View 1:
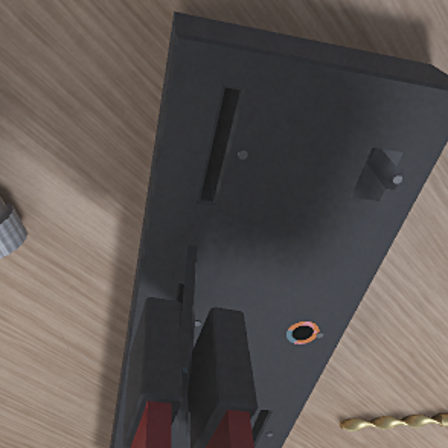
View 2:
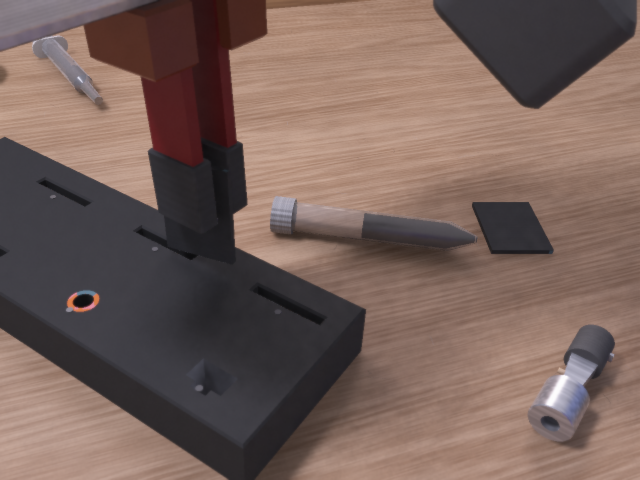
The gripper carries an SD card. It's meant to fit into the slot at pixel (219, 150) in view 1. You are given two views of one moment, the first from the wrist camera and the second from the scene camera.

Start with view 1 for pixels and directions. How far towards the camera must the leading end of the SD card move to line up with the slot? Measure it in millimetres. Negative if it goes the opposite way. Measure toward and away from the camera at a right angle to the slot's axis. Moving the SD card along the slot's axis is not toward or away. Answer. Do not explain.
+32.2
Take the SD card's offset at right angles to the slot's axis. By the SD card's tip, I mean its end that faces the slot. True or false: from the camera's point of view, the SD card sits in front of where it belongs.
False
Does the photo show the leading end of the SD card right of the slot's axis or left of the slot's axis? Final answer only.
Left
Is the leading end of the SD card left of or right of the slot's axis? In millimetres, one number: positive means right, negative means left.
-9.2
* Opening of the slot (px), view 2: (287, 303)
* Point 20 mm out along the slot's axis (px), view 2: (288, 251)
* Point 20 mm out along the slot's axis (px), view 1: (229, 202)
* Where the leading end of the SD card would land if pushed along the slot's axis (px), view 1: (191, 275)
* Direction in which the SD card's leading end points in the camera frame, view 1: [0.04, -0.65, 0.76]
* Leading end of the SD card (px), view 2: (201, 254)
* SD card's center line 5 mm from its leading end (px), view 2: (200, 241)
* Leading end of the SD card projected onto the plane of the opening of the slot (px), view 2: (201, 261)
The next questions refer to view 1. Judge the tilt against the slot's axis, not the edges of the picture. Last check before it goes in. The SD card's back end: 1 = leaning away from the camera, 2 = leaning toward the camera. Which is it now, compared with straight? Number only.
1
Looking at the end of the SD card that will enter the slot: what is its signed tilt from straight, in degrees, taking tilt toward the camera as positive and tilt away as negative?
3°
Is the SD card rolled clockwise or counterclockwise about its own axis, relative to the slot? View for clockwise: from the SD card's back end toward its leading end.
Counterclockwise
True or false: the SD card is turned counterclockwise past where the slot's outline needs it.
True
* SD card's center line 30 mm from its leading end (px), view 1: (183, 395)
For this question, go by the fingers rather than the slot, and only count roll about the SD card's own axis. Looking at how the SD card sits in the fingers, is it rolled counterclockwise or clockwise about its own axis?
Counterclockwise
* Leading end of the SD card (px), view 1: (191, 283)
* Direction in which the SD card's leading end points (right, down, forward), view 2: [-0.02, 0.85, 0.53]
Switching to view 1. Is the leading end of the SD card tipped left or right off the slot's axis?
Right
